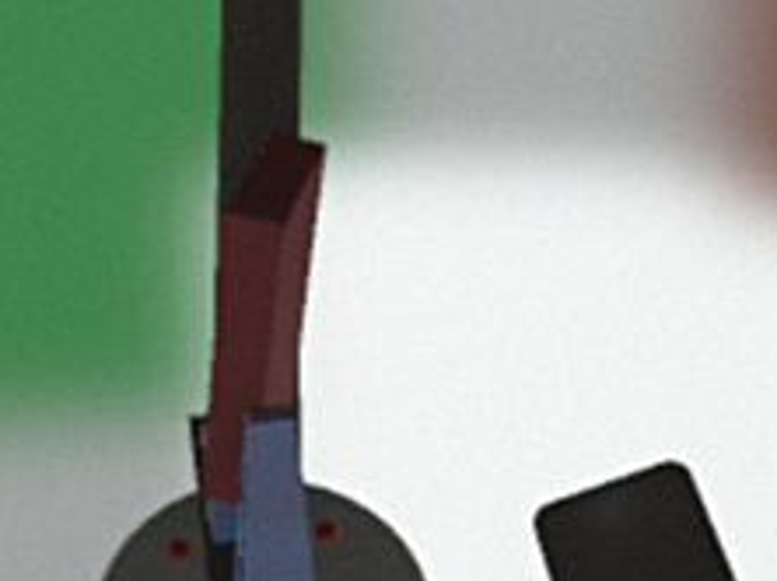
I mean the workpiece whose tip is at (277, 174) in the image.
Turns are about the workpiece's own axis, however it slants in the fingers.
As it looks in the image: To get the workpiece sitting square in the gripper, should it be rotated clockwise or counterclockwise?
counterclockwise
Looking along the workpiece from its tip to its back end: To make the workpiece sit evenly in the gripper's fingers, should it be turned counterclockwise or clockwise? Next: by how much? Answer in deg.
26° counterclockwise
